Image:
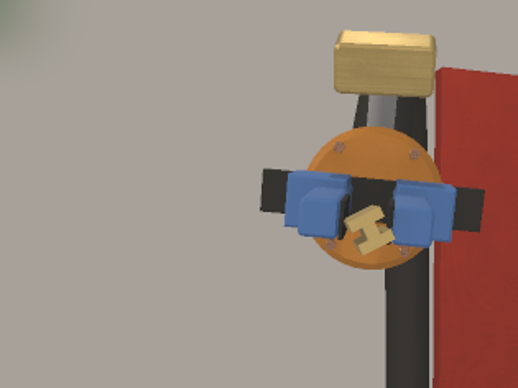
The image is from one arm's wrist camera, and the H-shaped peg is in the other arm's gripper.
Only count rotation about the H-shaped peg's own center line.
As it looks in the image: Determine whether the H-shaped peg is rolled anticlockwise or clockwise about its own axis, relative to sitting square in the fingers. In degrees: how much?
31.5 degrees anticlockwise
